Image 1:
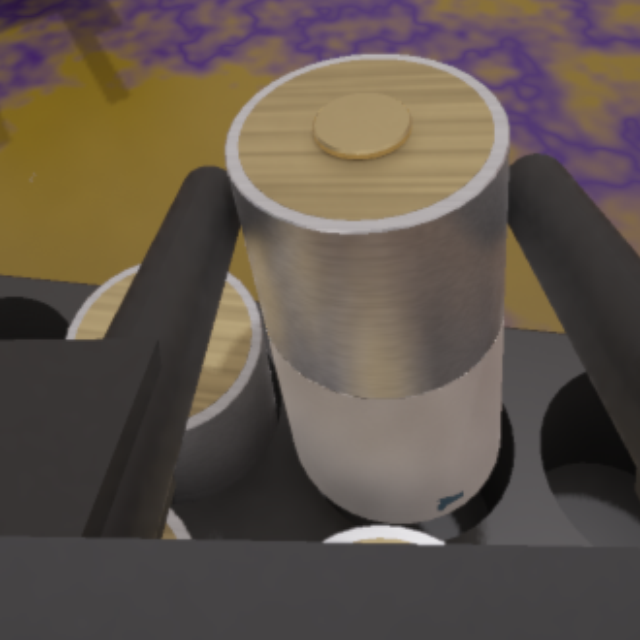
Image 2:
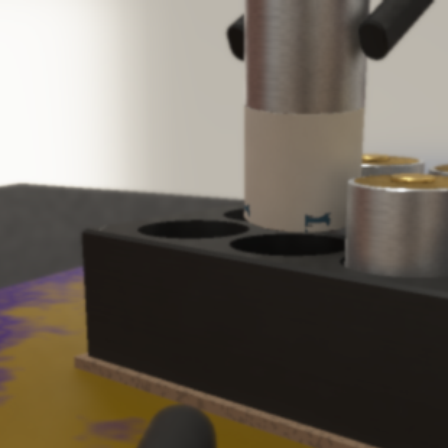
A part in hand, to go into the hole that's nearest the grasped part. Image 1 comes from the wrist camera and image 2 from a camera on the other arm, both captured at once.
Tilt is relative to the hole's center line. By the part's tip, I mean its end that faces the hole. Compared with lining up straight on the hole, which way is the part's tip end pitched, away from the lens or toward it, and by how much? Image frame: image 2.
Away from the lens, 7°

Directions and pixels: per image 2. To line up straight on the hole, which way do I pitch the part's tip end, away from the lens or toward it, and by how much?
Toward the lens, 7°

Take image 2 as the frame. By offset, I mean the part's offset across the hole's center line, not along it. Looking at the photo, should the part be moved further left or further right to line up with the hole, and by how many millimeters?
Further left, 3.0 mm

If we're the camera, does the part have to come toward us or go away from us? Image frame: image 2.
toward us

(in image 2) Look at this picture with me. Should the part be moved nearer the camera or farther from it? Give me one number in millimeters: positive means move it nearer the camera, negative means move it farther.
+0.8 mm

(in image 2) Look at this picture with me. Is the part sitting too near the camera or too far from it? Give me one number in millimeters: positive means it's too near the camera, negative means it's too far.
-0.8 mm
